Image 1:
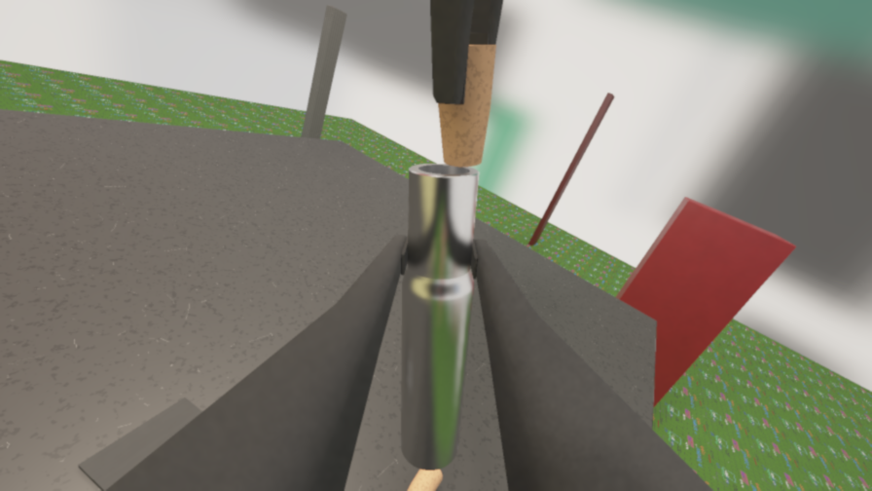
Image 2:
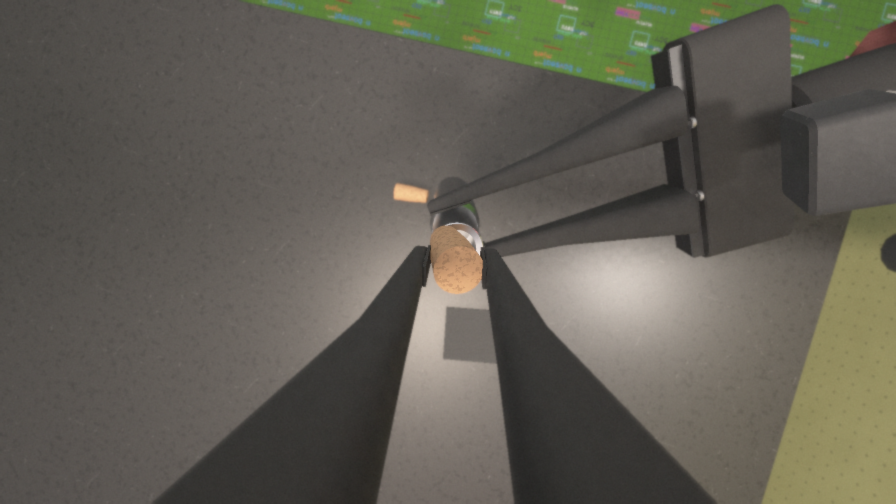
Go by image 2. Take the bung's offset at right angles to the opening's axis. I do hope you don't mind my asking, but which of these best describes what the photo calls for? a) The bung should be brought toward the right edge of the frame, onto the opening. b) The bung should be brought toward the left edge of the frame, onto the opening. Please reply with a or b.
a

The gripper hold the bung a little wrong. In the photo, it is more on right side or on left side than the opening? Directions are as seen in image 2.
Left side

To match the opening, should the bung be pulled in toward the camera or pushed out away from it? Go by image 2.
Pushed out

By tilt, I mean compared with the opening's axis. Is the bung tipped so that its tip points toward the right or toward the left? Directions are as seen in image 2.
Its tip points toward the left.

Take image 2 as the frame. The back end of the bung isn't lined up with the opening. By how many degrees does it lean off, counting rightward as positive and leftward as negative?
+8°
